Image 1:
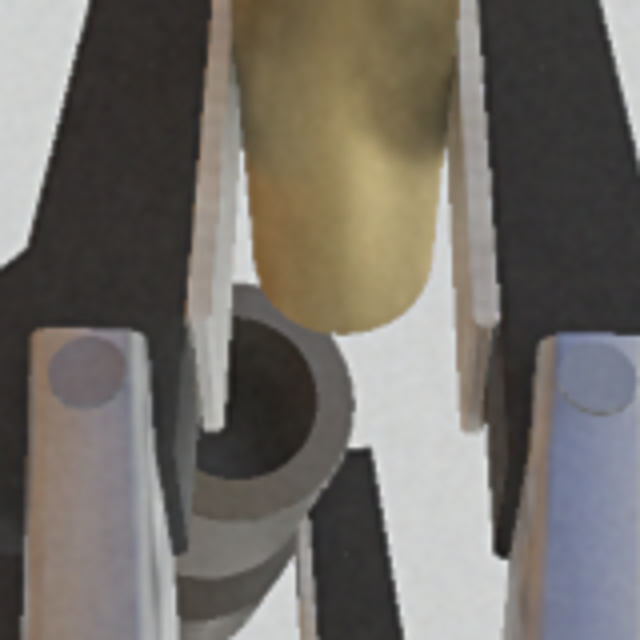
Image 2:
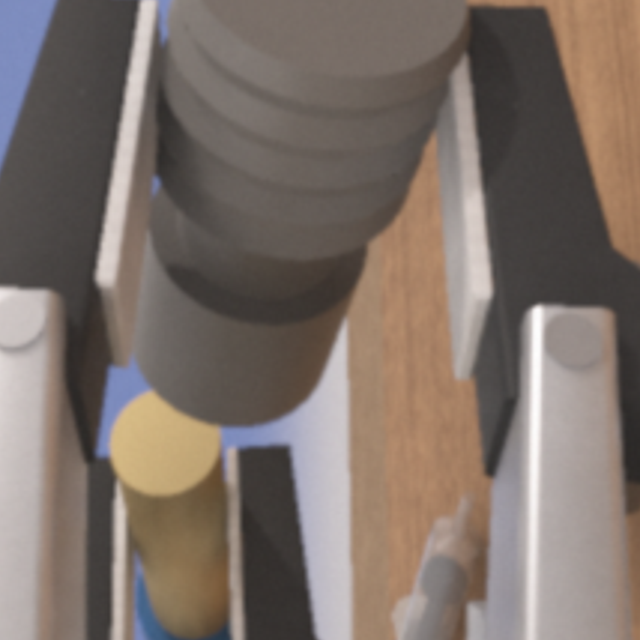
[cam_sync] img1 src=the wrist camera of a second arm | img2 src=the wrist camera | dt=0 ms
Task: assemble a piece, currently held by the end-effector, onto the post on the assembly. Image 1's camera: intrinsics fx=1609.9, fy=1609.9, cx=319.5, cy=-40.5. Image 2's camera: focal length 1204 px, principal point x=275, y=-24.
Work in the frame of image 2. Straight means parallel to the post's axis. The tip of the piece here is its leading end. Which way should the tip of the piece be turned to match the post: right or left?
Right
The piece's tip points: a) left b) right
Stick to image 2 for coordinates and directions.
a
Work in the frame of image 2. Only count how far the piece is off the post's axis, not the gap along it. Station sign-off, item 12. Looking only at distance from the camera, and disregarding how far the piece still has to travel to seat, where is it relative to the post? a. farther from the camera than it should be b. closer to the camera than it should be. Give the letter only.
b
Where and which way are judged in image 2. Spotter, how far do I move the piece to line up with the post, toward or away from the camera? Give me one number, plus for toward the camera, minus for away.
-3 mm
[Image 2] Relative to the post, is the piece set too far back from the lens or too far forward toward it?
Too far forward toward the lens, 3 mm.
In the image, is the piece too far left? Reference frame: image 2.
No
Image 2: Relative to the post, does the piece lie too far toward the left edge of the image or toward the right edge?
It lies too far toward the right edge.
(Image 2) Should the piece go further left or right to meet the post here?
left
